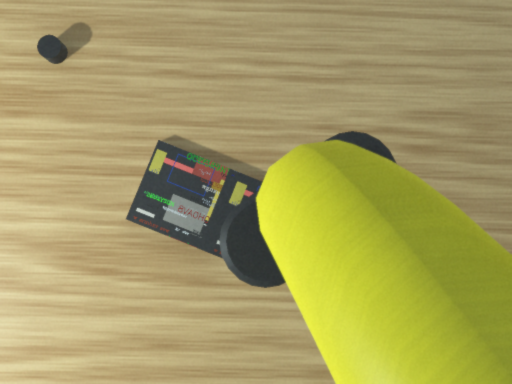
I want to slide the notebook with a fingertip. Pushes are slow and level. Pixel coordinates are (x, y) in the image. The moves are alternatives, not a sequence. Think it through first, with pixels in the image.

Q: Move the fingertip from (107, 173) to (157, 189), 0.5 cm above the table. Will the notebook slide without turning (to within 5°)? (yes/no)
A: Center of mass: (204, 204)
The line of the push goes through the center of mass.
That leaves almost no lever to turn it.
Answer: yes

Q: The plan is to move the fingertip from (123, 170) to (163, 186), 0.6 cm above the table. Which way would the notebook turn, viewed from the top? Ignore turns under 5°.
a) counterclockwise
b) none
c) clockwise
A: Center of mass: (204, 204)
Looking along the push, its line passes 0.1 cm left of the center of mass.
That leaves almost no lever to turn it.
Answer: b

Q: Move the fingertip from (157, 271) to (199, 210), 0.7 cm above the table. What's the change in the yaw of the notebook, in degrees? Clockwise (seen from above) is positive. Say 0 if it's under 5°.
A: Center of mass: (204, 204)
The line of the push goes through the center of mass.
That leaves almost no lever to turn it.
Answer: 0
